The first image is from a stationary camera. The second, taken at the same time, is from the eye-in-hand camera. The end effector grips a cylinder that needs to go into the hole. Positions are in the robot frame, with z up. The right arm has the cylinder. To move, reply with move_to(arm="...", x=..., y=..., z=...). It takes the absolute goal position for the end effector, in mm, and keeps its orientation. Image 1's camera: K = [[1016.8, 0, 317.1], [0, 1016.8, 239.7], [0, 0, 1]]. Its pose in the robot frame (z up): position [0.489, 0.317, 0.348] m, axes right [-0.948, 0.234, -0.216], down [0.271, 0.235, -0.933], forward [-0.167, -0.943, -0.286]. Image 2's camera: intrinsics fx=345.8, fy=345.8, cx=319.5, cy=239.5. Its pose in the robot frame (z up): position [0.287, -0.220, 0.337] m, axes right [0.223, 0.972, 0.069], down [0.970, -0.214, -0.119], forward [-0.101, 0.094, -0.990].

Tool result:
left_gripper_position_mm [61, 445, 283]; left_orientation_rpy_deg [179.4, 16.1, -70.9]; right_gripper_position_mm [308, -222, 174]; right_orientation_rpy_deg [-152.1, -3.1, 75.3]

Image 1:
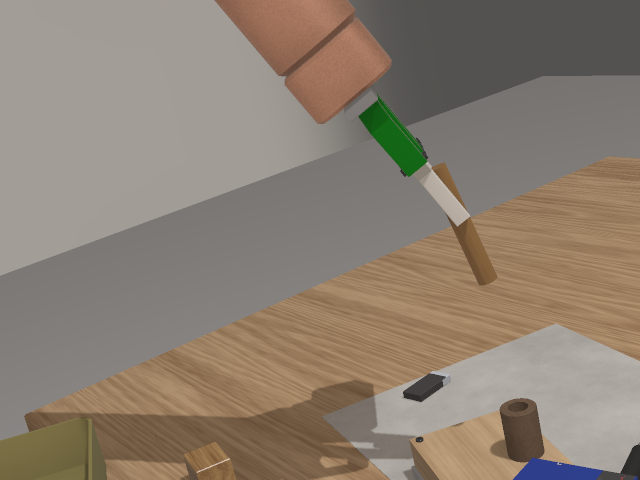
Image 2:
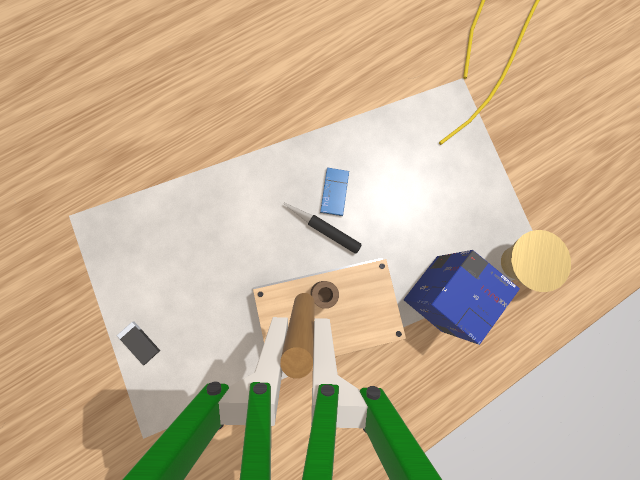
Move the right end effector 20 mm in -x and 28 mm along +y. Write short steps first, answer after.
Now at [308, -222, 174]
Move by [-20, 28, 0]
x: 308 - 20 = 288
y: -222 + 28 = -194
z: 174 + 0 = 174
Answer: move_to(arm="right", x=288, y=-194, z=174)
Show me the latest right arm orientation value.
[-152.1, -3.1, 75.3]
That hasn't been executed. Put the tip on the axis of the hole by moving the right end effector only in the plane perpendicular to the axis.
move_to(arm="right", x=310, y=-203, z=174)
